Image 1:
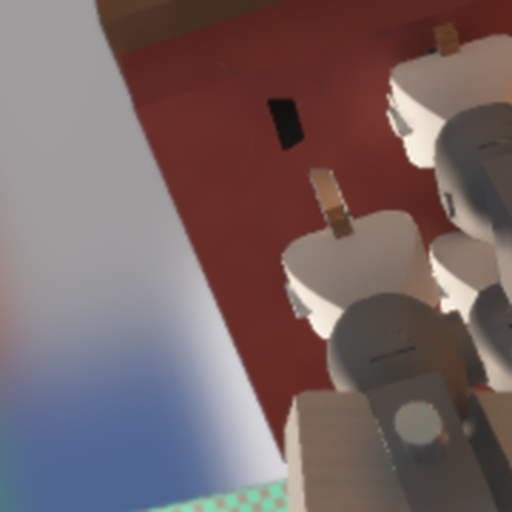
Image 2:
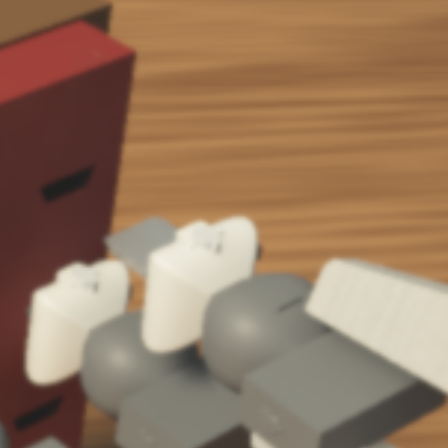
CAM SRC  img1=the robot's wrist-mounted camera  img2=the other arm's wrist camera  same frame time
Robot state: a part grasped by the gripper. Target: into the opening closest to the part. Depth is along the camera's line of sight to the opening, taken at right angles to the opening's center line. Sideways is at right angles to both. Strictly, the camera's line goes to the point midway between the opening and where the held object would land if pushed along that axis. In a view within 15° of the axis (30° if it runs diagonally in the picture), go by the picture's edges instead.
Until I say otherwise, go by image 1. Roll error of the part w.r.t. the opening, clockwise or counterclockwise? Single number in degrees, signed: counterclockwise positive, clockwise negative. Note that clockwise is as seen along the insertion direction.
4

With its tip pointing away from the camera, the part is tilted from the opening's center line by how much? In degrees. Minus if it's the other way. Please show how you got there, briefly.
Tip at (325, 185)
30 mm back along its center line: (420, 423)
If it were straight, that would be at (414, 413)
The difference has a component of 12.1 px farther from the camera
At about 5.49 px/mm, that's 12.1 / 5.49 = 2.2 mm
Its tail end leans asin(2.2 / 30) = 4° that way, so its tip points closer to the camera
Final answer: -4

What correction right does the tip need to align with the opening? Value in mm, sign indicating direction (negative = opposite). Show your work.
Tip at (325, 185), opening at (287, 122)
Gap along the axis ≈ 11.3 mm
Pushed straight in, it lands at (299, 118)
Its miss has a component of 12.9 px right
Scale that way ≈ 8.37 px/mm
Offset = 12.9 / 8.37 = 1.5 mm
Final answer: -1.5
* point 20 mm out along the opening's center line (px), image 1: (334, 247)
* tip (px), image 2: (129, 234)
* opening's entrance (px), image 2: (67, 185)
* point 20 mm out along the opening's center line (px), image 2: (181, 256)
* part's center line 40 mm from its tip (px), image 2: (369, 407)
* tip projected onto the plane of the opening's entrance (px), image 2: (66, 195)
